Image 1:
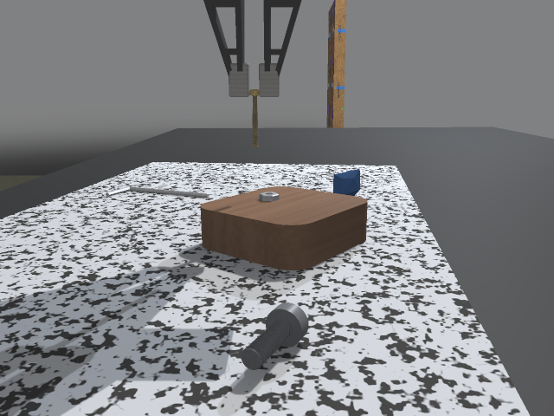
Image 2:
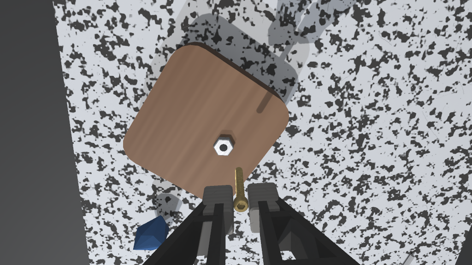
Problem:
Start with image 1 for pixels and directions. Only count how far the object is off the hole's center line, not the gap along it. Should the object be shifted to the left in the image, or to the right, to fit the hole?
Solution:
It should be shifted to the right.

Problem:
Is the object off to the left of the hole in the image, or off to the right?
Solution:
It's off to the left.

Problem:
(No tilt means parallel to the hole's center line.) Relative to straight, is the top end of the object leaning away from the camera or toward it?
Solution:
It leans 3 degrees toward the camera.

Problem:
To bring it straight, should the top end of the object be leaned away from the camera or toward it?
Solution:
Lean it 3 degrees away from the camera.

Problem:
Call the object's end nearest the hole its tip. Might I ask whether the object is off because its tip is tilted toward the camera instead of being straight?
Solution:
No
